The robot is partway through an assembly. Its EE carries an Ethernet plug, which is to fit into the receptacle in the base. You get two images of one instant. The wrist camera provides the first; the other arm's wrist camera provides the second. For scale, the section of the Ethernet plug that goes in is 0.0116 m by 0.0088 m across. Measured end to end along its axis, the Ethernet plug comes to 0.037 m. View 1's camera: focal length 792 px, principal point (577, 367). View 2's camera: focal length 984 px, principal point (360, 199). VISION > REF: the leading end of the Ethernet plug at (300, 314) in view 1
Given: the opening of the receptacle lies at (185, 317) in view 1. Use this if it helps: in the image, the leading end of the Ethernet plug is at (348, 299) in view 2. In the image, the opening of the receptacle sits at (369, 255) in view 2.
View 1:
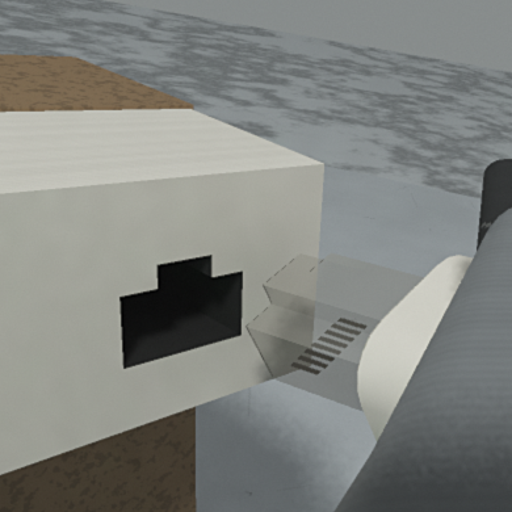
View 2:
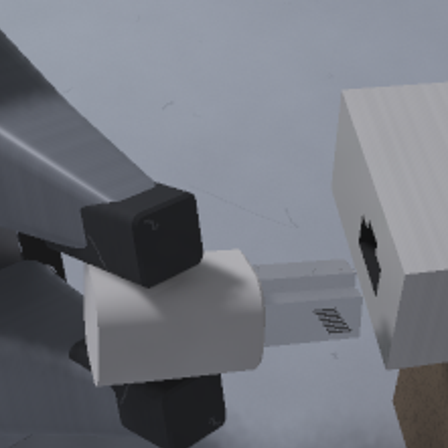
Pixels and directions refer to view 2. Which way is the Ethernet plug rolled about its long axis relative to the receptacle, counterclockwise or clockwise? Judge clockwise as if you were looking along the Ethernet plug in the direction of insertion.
Counterclockwise
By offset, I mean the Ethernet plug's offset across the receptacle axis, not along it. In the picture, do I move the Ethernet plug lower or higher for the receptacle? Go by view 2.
Move it higher in the picture.
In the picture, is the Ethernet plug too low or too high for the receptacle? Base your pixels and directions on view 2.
It's too low in the picture.
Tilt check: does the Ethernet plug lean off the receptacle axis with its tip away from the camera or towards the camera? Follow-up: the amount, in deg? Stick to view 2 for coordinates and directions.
Away, 8°
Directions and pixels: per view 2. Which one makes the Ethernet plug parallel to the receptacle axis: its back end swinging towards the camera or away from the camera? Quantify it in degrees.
Away, 8°
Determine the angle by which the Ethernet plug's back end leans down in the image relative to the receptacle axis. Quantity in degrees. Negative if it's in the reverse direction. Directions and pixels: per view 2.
-2
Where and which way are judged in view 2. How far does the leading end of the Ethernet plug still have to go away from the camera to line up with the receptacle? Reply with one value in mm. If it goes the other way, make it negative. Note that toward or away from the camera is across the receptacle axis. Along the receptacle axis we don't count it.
5.6
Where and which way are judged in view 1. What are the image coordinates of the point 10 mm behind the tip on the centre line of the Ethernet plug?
(381, 339)
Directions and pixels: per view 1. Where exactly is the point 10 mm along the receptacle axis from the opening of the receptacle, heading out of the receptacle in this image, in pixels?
(260, 360)
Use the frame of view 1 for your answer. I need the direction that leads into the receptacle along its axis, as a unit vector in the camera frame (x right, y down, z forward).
[-0.83, -0.39, 0.40]
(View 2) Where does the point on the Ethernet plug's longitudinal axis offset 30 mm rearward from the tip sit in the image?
(142, 317)
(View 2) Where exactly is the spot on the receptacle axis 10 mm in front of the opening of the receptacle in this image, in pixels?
(306, 262)
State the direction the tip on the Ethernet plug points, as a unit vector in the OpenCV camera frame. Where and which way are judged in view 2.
[0.93, -0.05, 0.36]
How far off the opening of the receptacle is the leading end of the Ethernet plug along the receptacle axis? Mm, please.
5.3 mm
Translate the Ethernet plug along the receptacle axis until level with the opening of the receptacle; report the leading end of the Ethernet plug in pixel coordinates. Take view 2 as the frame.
(382, 295)
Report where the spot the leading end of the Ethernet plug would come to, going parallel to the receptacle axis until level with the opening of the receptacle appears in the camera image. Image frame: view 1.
(263, 294)
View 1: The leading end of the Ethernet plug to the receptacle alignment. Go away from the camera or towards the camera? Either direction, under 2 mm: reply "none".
Towards
